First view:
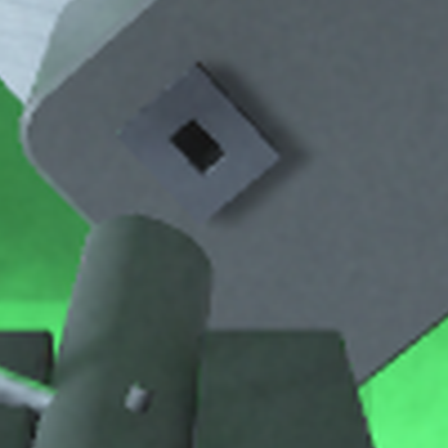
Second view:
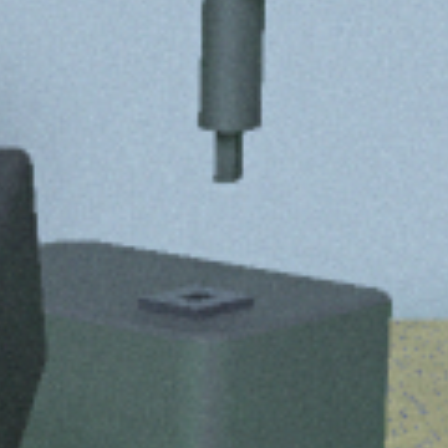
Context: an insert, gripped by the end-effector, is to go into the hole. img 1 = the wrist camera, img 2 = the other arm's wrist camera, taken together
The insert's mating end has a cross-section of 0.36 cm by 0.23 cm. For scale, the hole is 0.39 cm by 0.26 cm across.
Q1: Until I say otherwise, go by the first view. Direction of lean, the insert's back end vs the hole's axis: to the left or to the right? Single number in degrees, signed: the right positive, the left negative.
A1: 0

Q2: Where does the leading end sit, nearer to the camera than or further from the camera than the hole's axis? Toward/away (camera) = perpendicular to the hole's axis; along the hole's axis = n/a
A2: further

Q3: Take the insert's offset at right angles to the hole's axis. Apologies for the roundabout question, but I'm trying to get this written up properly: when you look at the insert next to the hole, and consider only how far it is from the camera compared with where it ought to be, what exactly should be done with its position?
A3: Move it closer to the camera

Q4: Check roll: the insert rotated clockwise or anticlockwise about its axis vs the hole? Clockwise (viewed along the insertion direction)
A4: anticlockwise

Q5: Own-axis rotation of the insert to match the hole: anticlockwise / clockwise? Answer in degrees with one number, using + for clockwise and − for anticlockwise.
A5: 25

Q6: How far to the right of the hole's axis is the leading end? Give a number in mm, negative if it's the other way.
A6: -2.5

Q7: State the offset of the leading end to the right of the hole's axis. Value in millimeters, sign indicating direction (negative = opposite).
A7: -2.5
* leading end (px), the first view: (153,235)
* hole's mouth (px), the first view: (198,146)
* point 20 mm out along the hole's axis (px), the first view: (189,232)
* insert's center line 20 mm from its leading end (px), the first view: (136,334)
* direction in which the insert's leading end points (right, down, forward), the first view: [0.01, -0.41, 0.91]
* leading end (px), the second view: (227,180)
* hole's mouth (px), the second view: (197,296)
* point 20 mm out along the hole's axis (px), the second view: (204,122)
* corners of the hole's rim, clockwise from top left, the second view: (177,297), (200,292), (217,295), (194,300)
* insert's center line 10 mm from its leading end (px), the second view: (230,92)
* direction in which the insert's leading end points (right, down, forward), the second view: [-0.04, 1.00, 0.06]
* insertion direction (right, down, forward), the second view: [-0.05, 1.00, 0.05]
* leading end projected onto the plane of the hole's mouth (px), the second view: (222,301)
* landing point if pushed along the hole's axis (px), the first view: (162,176)

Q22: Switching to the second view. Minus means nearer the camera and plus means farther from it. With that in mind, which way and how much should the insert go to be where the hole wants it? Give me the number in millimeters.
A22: +2.5 mm

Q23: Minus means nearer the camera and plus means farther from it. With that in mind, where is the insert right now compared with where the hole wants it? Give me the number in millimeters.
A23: -2.5 mm
